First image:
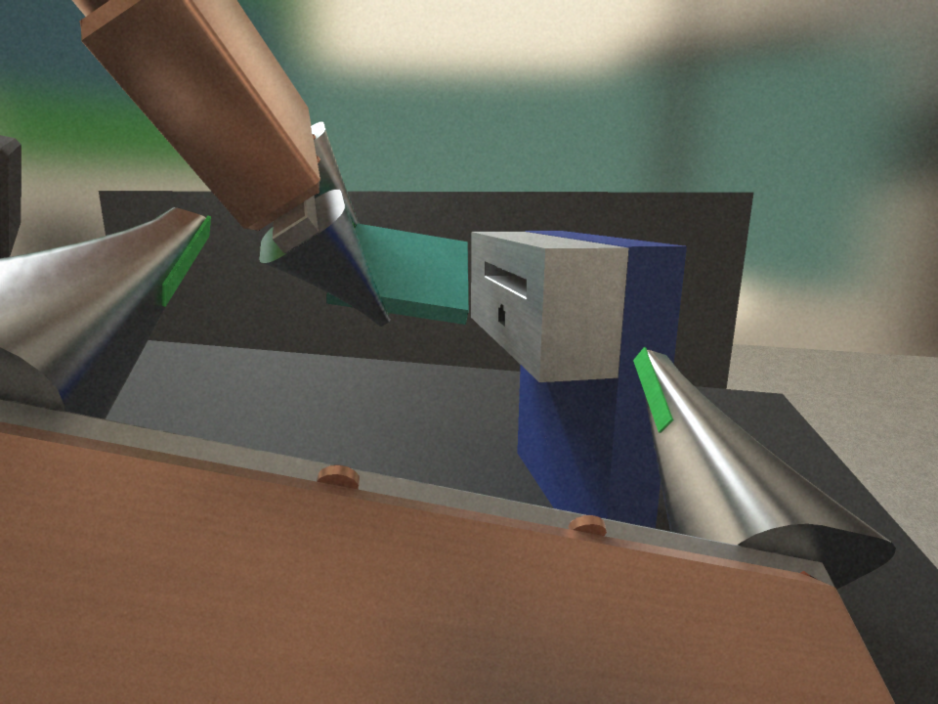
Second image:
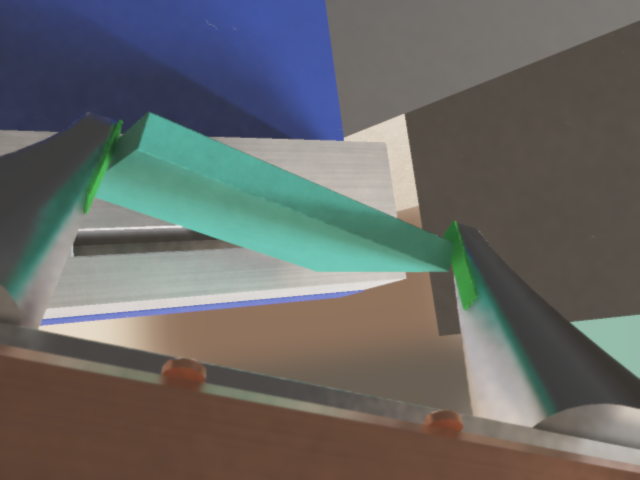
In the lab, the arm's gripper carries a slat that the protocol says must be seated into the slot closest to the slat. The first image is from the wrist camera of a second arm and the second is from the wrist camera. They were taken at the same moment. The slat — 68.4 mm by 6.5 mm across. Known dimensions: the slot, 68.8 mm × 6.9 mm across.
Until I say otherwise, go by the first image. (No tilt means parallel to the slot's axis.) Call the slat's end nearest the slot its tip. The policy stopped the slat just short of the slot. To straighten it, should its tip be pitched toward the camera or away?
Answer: Its tip should be pitched away from the camera.
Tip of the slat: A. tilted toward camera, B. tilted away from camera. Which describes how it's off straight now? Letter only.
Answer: A
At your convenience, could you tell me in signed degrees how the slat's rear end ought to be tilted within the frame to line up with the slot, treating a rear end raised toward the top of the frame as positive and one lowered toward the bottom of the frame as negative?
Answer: -10°
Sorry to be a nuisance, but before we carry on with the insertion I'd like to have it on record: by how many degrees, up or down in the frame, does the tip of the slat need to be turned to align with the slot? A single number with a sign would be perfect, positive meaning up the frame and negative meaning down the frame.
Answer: +10°
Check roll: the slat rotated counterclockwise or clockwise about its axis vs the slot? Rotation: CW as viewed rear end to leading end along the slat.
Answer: Clockwise
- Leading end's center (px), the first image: (466, 278)
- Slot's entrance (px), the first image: (502, 277)
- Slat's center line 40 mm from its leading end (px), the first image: (375, 263)
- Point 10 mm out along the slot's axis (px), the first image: (480, 278)
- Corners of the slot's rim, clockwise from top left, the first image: (484, 262), (526, 280), (525, 298), (484, 275)
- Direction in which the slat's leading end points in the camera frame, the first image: [0.98, 0.14, 0.10]
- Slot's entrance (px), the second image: (201, 237)
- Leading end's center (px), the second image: (214, 224)
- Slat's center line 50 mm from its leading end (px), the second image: (312, 205)
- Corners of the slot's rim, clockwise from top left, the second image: (72, 230), (309, 222), (311, 243), (73, 256)
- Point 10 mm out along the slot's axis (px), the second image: (209, 230)
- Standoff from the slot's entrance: 16 mm
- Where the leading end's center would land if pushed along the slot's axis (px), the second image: (201, 237)
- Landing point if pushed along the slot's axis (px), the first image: (502, 277)
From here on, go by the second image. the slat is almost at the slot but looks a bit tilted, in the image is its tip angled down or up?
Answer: its tip is angled up.
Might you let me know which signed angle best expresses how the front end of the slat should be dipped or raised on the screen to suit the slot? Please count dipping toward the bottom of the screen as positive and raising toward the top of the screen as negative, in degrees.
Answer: +8°
